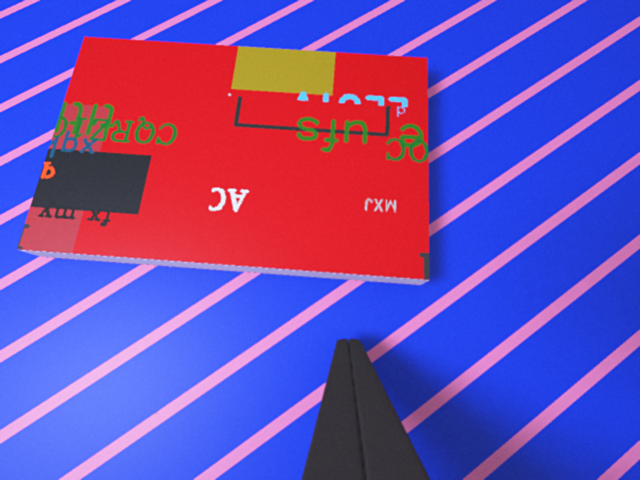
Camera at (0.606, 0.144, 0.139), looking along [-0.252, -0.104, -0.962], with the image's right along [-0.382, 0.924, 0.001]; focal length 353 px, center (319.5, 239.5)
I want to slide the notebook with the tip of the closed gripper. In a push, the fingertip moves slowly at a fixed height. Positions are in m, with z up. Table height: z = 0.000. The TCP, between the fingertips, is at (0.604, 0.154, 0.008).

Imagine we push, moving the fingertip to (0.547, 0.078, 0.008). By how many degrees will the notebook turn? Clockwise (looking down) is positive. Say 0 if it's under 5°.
0
